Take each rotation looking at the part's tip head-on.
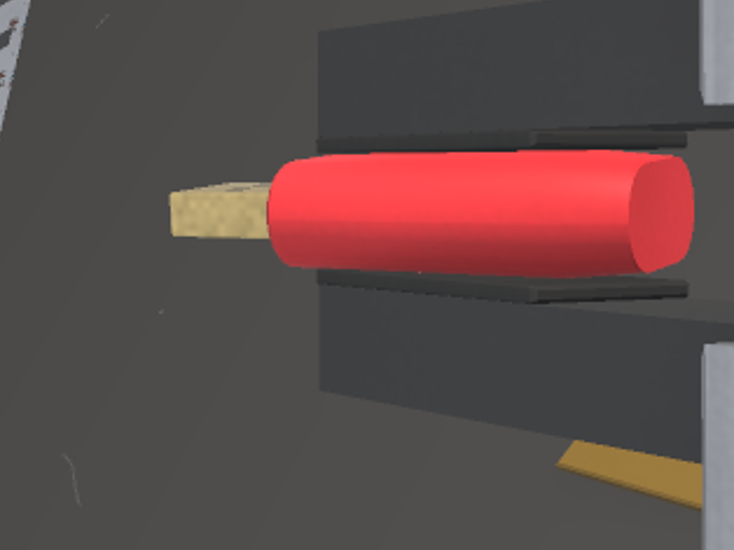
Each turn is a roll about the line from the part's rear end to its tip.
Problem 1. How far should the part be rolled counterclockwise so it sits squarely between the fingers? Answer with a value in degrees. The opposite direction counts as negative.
4.9
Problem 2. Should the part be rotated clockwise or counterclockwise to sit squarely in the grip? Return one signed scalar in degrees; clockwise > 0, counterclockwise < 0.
-4.9
